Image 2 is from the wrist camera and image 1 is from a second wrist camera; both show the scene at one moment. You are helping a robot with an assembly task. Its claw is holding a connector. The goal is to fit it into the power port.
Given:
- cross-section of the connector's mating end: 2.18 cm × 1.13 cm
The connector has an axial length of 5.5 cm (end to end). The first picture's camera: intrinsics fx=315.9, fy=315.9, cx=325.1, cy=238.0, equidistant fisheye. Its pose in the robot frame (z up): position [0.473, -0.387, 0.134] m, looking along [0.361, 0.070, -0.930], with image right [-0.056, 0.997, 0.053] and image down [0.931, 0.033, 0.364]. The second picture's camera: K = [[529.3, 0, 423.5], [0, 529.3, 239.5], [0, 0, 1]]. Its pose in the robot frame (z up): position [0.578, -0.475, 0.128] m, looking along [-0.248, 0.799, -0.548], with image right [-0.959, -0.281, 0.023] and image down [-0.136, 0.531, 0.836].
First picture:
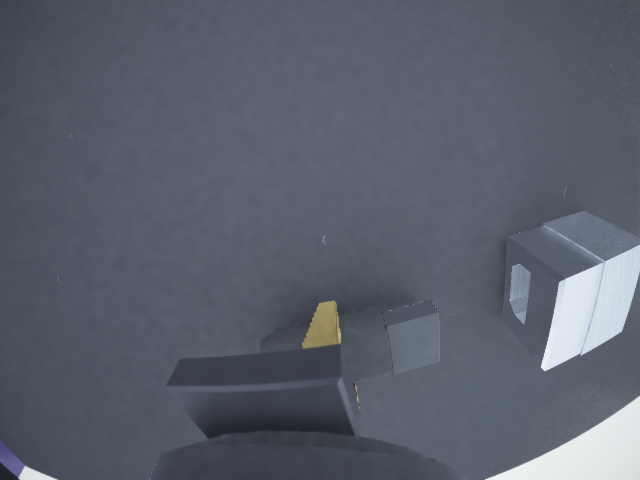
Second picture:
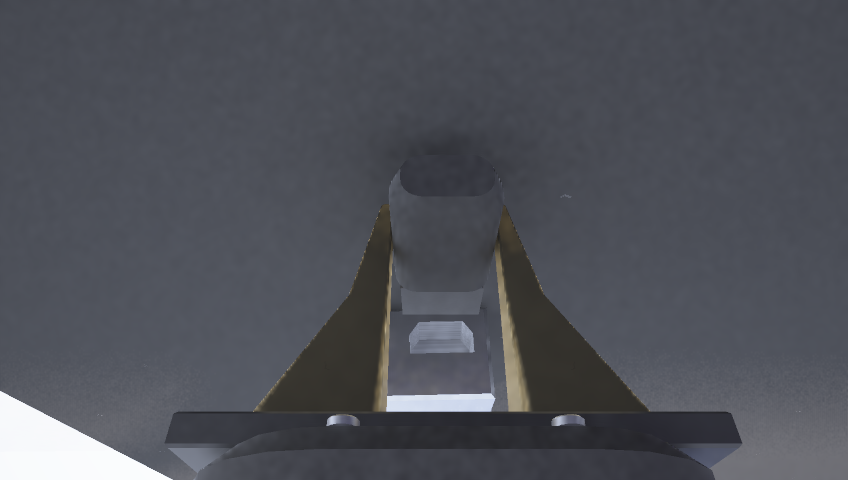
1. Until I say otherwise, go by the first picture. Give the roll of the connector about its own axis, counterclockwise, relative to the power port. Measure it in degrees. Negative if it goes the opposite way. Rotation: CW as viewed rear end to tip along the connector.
-1
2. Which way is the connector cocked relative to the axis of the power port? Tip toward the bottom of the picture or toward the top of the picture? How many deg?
0 degrees
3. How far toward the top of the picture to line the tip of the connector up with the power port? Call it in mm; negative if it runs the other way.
2.5
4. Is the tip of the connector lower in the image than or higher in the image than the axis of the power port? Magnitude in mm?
Lower, 2.5 mm
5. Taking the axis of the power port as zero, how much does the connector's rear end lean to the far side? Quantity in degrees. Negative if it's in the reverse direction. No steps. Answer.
0
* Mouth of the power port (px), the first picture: (519, 292)
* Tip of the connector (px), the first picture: (434, 327)
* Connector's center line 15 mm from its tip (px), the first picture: (390, 339)
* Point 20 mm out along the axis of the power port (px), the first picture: (471, 308)
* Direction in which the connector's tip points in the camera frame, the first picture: [0.97, -0.23, -0.03]
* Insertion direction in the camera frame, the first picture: [0.97, -0.23, -0.03]
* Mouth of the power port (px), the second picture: (441, 336)
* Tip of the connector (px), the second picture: (440, 297)
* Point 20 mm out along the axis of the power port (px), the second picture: (443, 312)
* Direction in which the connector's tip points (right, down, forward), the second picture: [0.00, 0.55, 0.84]
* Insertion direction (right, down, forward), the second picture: [0.00, 0.55, 0.84]
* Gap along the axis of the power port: 34.7 mm
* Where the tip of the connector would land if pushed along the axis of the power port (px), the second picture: (437, 342)
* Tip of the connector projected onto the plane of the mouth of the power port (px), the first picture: (522, 298)
